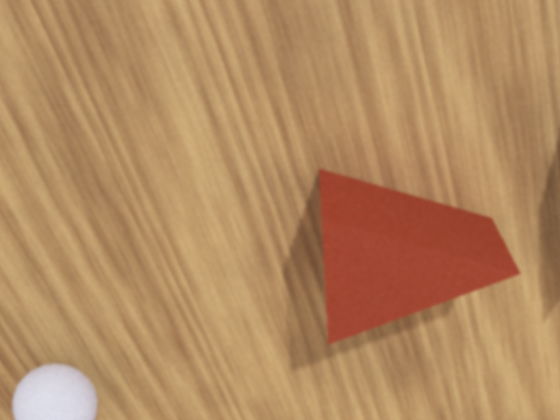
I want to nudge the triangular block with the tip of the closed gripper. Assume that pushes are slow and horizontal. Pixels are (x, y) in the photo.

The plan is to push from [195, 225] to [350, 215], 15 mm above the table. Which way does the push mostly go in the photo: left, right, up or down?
right

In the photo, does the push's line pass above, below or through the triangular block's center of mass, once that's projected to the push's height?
Above it

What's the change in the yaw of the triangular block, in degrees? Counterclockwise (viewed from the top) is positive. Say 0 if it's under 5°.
-22
